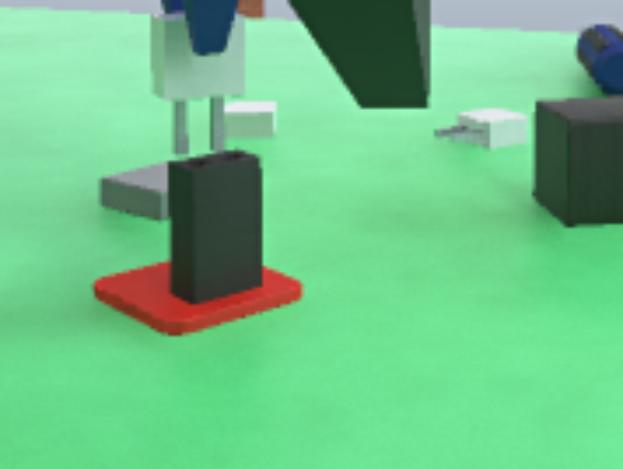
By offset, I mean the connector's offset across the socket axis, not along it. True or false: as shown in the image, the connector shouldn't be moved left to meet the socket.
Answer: True
